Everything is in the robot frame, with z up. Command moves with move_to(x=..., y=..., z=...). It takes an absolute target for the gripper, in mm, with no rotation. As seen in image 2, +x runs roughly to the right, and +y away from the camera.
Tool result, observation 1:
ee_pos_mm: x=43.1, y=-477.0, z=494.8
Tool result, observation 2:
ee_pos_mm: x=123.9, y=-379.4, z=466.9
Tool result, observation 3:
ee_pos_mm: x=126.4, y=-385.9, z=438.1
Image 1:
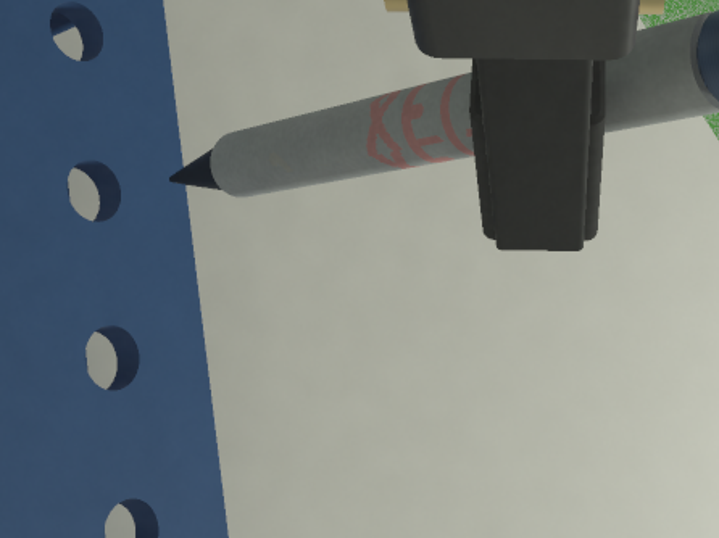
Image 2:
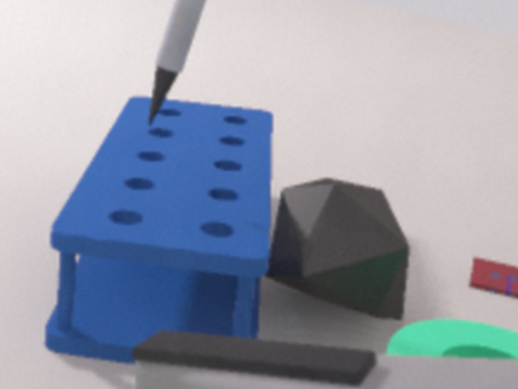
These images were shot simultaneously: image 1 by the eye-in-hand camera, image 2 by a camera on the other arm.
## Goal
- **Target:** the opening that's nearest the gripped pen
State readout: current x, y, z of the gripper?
x=126.4, y=-385.9, z=438.1
